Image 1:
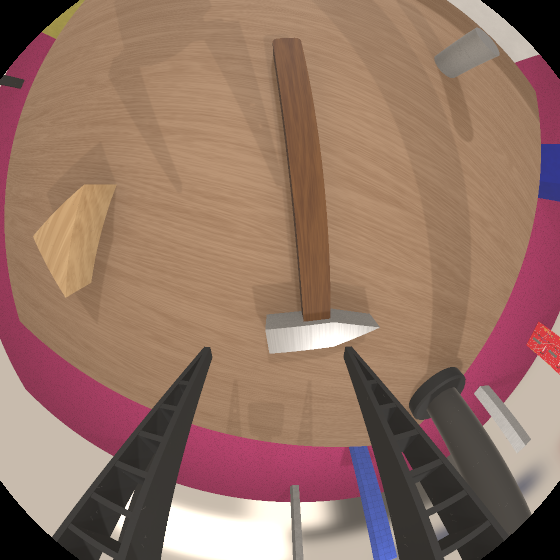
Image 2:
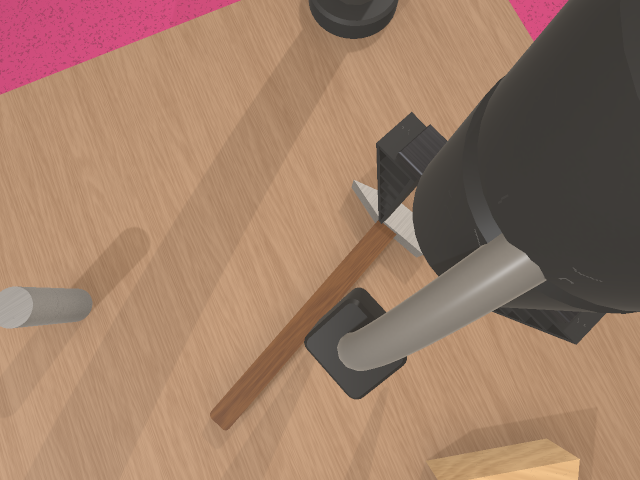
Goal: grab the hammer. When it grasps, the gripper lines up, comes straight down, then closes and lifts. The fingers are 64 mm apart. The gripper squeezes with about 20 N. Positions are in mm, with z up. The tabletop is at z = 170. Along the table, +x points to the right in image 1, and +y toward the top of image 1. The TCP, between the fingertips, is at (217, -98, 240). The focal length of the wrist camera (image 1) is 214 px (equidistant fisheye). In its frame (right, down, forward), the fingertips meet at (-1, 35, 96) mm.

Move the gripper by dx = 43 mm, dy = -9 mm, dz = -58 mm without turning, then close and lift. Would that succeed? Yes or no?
Yes

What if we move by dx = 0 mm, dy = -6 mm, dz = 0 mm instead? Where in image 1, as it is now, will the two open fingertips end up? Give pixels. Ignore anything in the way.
(213, 361) and (342, 361)

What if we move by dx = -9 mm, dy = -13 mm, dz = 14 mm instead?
(192, 390) and (329, 393)

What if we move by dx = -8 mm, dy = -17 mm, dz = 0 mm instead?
(202, 374) and (324, 376)

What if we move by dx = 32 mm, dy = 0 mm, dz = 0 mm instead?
(278, 354) and (400, 345)
